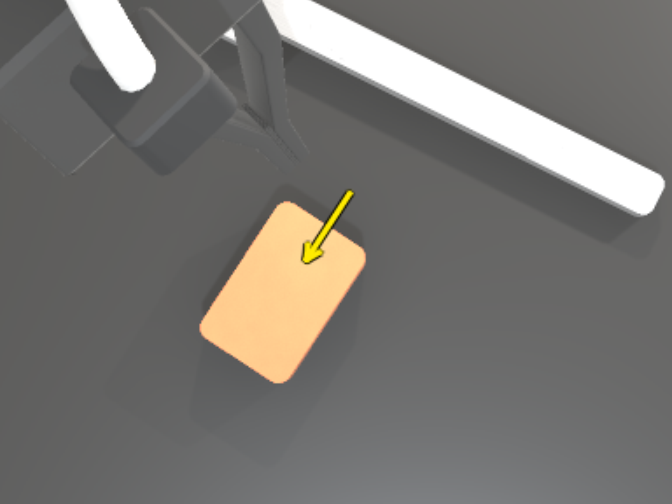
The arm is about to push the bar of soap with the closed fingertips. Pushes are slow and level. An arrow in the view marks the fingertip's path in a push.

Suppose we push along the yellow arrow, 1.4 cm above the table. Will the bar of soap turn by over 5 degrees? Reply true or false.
false
